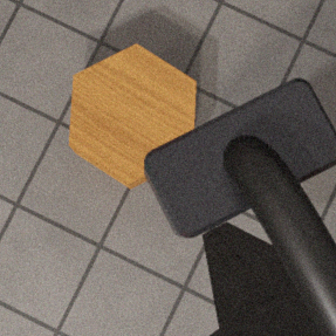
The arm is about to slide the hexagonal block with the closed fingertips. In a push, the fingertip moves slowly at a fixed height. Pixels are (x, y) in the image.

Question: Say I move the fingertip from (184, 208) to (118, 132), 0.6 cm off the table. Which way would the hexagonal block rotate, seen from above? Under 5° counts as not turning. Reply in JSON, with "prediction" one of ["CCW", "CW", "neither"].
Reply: {"prediction": "CW"}
